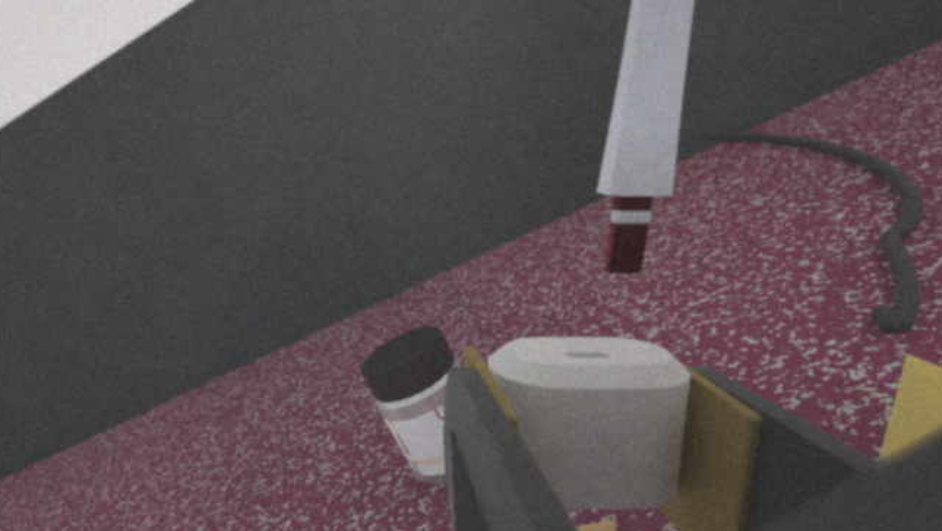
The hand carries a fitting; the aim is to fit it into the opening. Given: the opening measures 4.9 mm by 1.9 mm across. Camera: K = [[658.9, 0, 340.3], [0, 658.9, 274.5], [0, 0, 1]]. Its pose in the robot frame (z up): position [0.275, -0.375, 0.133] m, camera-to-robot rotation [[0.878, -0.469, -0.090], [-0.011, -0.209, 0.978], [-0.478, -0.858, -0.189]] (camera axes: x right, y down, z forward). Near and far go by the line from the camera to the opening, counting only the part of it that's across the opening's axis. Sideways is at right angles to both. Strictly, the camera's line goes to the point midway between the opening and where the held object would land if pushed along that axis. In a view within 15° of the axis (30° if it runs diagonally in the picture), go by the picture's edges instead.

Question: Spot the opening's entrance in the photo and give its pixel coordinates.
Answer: (587, 354)
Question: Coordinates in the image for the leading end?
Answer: (622, 272)
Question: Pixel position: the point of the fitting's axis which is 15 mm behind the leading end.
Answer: (643, 132)
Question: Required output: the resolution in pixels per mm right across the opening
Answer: 9.5
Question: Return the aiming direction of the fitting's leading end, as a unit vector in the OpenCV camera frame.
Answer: [-0.03, 0.97, 0.26]
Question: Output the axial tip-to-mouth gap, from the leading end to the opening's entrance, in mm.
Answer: 10
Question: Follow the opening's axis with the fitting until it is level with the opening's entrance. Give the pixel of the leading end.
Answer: (615, 355)
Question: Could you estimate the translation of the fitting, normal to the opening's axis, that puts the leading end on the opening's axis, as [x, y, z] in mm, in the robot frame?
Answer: [-2.6, 0.4, 1.4]
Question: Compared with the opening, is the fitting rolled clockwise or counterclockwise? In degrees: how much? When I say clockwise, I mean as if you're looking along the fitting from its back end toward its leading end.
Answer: 9.1° counterclockwise
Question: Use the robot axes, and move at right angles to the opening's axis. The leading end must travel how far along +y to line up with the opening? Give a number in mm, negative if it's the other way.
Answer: 0
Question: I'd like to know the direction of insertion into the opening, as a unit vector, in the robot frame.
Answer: [-0.48, 0.00, -0.88]
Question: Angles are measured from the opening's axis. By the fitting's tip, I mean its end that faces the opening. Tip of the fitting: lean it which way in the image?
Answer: Right
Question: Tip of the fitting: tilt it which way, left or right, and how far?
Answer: 2.9° to the right
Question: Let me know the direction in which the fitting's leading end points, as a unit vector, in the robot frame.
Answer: [-0.50, 0.05, -0.86]
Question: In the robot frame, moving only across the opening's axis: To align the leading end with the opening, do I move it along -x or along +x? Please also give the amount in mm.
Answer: 3 mm -x
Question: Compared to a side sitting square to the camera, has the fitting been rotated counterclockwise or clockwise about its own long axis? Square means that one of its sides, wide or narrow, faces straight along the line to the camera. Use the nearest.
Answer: counterclockwise
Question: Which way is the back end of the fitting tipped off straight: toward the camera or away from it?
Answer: The back end is tipped toward the camera.
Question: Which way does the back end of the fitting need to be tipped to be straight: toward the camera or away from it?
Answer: The back end needs to be tipped away from the camera.
